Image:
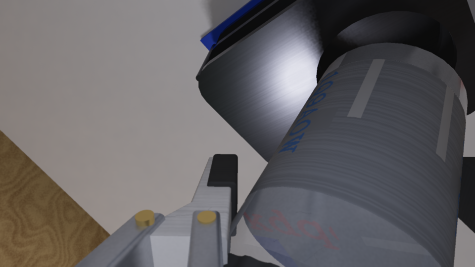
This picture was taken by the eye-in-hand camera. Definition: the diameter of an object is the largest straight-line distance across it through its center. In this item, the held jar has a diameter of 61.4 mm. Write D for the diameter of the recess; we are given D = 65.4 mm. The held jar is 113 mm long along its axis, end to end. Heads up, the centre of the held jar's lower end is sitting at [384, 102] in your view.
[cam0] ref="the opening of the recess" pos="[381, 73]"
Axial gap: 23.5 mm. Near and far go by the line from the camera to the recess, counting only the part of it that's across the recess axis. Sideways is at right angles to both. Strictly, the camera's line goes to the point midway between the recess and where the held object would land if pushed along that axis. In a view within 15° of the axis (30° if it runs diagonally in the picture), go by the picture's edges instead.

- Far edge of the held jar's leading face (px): [393, 147]
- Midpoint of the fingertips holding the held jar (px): [342, 179]
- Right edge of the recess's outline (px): [456, 53]
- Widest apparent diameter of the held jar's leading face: 137 px
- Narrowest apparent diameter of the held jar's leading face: 102 px
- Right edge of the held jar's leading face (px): [461, 96]
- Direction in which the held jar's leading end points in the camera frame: [0.50, -0.65, 0.58]
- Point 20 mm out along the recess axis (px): [387, 97]
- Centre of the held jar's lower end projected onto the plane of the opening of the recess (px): [377, 73]
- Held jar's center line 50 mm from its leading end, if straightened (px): [405, 191]

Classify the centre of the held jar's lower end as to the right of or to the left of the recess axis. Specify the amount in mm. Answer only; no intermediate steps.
Left, 1.5 mm

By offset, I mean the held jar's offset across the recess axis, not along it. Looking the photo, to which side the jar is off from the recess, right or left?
Left

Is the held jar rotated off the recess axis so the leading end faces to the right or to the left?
Right

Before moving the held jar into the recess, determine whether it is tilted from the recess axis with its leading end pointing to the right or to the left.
Right
